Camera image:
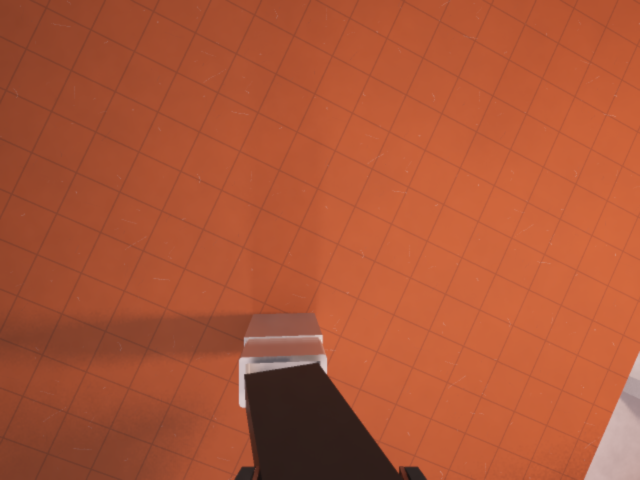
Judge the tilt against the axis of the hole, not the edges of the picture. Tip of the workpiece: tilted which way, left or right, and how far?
11° to the left
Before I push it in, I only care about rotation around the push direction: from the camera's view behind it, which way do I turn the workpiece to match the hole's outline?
Clockwise
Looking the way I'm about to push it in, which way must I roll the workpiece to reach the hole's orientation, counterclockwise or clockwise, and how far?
Clockwise, 2°.
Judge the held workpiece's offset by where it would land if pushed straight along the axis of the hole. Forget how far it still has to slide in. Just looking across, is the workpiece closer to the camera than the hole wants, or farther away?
closer
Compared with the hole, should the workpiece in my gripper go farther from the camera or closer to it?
It should go farther from the camera.
